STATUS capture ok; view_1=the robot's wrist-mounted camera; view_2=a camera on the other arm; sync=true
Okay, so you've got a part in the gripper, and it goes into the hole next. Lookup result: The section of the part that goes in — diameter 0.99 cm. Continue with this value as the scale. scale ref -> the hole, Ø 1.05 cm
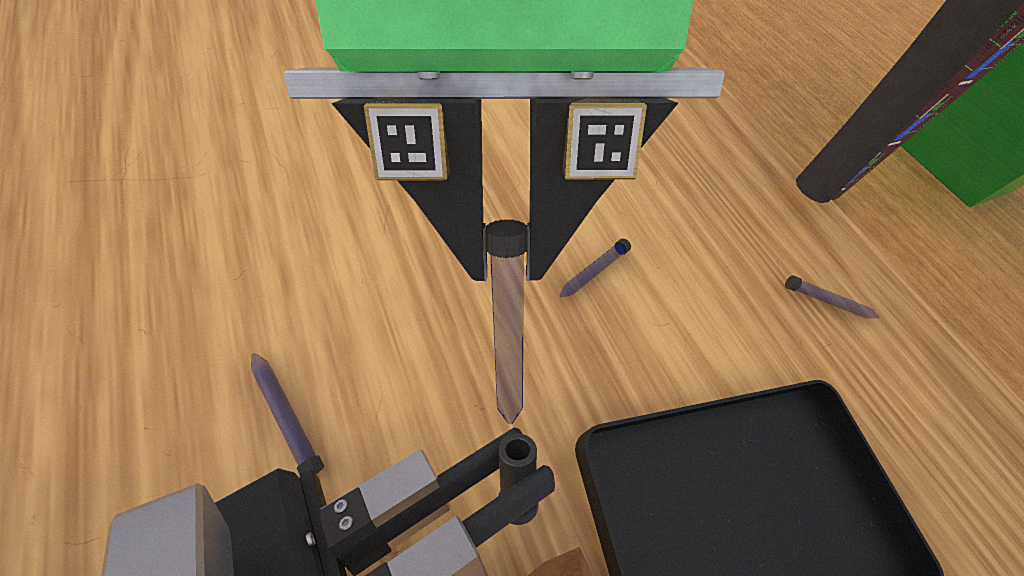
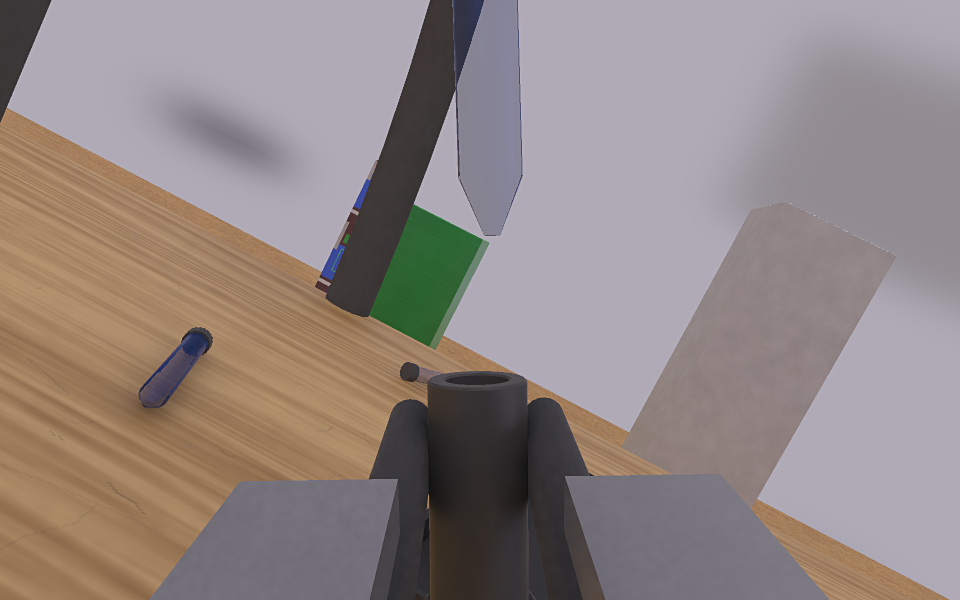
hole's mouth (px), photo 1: (517, 448)
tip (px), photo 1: (510, 421)
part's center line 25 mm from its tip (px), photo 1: (509, 373)
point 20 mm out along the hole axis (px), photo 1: (517, 417)
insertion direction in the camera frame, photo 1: [0.01, 0.83, 0.55]
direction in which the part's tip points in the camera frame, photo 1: [0.01, 0.85, 0.53]
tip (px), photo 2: (492, 235)
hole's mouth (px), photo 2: (477, 378)
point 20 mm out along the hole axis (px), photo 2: (475, 256)
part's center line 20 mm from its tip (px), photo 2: (488, 104)
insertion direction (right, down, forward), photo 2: [0.01, 1.00, 0.05]
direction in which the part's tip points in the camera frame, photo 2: [0.03, 1.00, 0.04]
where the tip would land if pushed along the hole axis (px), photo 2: (493, 384)
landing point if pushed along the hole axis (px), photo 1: (511, 458)
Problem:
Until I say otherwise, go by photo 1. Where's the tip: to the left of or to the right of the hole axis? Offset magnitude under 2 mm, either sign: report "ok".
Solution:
left
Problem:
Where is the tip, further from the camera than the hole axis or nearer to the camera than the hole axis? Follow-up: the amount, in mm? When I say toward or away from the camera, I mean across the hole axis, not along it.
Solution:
5 mm nearer
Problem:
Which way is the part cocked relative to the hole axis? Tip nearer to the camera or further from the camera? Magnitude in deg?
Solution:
1° nearer
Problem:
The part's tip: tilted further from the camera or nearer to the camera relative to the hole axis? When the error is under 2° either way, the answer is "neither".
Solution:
neither
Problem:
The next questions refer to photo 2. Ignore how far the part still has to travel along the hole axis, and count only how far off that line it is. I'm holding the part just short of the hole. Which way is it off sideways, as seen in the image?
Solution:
Right.
